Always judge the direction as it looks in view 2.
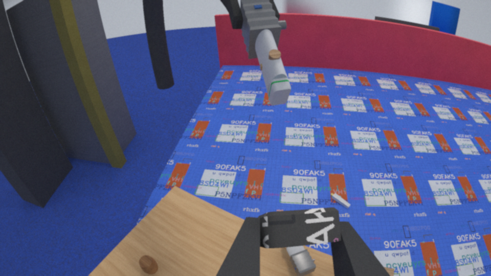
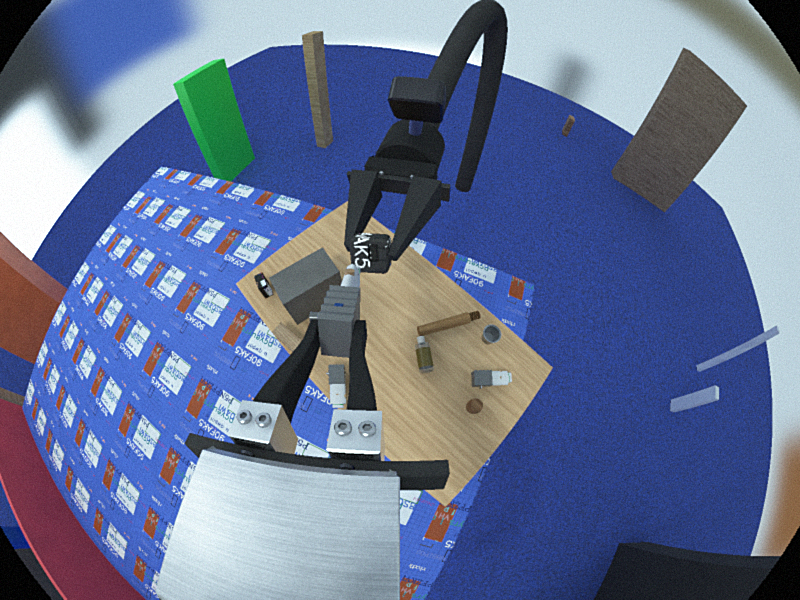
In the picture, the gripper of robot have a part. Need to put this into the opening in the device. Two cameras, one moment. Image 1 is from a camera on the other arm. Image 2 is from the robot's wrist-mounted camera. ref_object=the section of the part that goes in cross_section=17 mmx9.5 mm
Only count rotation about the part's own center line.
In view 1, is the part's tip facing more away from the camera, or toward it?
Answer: toward

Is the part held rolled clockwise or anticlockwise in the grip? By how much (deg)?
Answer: 5.6° clockwise
